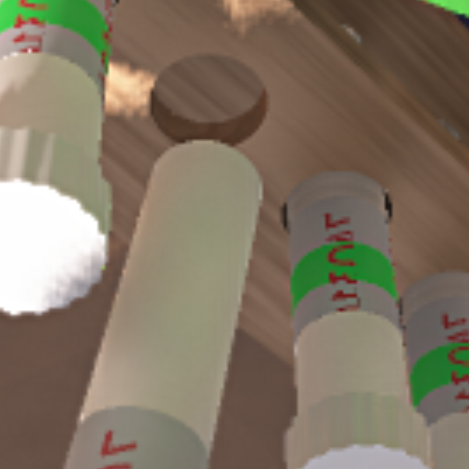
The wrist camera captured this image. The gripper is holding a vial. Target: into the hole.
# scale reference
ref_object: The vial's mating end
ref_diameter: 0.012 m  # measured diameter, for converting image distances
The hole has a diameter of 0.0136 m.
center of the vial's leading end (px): (208, 180)
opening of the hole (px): (208, 103)
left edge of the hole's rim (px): (149, 103)
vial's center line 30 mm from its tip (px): (157, 386)
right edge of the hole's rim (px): (267, 104)
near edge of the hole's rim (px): (209, 53)
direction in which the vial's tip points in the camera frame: [0.15, -0.71, 0.69]
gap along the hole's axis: 13 mm
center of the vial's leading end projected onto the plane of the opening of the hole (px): (209, 106)
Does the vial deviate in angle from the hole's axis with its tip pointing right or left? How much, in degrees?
right, 9°
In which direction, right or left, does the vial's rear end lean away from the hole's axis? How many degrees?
left, 9°
